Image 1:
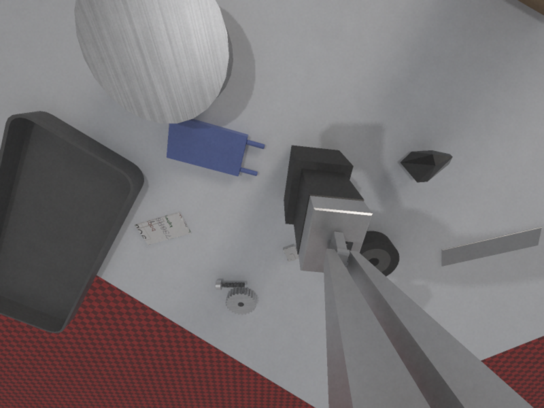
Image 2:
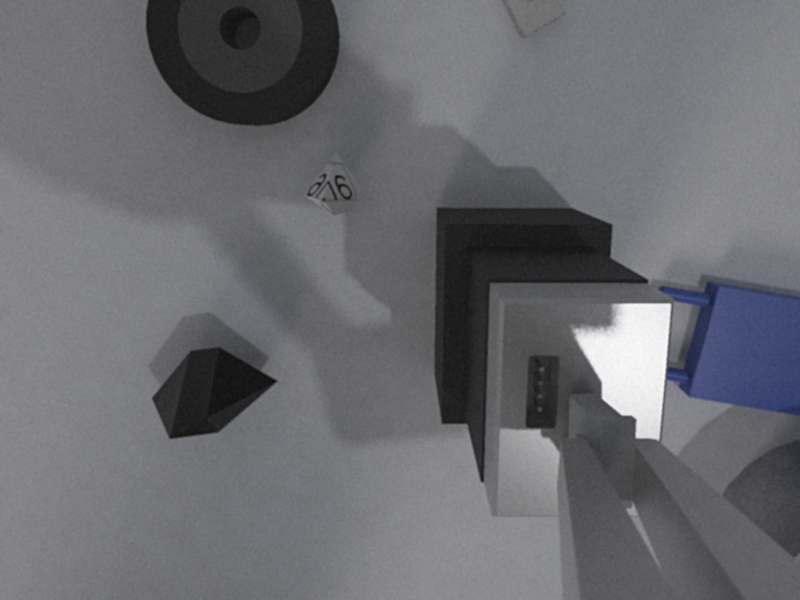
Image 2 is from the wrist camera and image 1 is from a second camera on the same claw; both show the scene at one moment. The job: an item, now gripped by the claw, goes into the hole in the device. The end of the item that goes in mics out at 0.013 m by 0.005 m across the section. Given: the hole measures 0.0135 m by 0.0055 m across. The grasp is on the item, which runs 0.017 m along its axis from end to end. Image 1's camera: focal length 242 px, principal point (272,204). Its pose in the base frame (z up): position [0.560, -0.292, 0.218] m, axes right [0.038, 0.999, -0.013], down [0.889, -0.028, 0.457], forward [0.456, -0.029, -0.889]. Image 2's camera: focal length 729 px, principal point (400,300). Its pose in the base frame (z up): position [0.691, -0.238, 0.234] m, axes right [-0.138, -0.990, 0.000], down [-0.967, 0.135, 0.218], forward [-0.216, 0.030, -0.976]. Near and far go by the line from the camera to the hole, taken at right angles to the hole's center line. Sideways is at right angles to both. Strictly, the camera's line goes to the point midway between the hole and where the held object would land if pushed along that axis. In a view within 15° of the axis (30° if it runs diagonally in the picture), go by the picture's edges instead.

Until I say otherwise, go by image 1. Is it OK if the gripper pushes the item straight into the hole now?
No. Tilt the item's back end 6° right, pivoting on its leading end. Move the item 3.0 mm right and 9.2 mm away from the camera. Then slide it straight in.
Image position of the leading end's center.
(335,241)
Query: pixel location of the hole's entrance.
(345,251)
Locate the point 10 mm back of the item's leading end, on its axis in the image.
(338,254)
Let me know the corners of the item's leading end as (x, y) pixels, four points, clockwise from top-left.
(333,231), (343,232), (337,251), (328,250)
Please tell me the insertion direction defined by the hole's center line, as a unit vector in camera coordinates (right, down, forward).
[0.01, -0.46, 0.89]
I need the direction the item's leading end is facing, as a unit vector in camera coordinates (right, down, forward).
[0.10, -0.50, 0.86]
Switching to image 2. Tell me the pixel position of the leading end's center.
(581,428)
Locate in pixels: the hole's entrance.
(542,392)
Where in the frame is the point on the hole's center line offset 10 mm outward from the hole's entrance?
(554,413)
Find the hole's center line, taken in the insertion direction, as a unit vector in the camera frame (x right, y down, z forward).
[0.00, -0.22, 0.98]
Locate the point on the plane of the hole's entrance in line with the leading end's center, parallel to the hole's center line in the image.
(580,427)
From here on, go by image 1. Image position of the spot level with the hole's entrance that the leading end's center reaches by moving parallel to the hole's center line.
(335,240)
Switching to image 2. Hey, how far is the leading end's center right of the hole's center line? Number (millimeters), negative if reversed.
2.7
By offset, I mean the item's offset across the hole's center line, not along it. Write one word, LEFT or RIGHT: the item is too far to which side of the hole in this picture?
RIGHT
